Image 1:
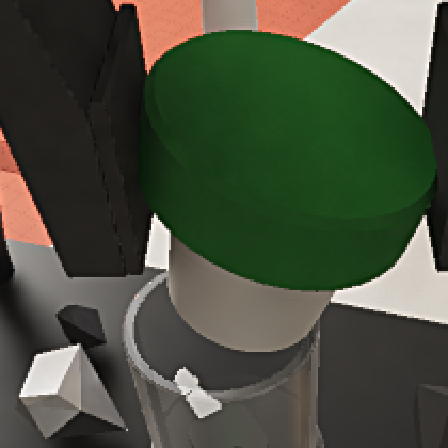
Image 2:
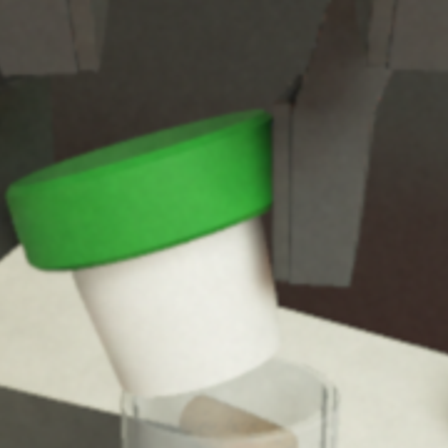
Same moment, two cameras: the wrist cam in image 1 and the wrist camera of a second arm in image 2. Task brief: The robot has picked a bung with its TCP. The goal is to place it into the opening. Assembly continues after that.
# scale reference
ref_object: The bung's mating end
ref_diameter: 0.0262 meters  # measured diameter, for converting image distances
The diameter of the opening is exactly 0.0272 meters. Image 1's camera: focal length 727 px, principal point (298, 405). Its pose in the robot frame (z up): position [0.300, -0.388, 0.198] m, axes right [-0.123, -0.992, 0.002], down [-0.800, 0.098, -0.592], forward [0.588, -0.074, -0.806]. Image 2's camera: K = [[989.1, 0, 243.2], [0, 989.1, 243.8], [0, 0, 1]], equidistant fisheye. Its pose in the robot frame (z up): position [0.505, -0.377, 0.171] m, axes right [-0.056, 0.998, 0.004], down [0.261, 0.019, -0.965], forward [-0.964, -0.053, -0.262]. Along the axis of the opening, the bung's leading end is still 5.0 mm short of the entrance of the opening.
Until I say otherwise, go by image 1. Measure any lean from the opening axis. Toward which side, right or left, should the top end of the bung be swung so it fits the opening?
left
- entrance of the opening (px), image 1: (221, 321)
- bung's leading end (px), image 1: (244, 291)
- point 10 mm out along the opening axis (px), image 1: (215, 274)
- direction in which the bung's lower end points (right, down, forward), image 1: [-0.28, 0.56, 0.78]
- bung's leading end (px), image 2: (200, 360)
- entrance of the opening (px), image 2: (230, 391)
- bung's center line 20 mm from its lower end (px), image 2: (159, 222)
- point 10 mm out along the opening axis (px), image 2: (230, 324)
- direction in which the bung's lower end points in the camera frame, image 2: [0.27, 0.94, 0.19]
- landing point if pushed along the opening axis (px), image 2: (201, 393)
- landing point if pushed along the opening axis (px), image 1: (246, 314)
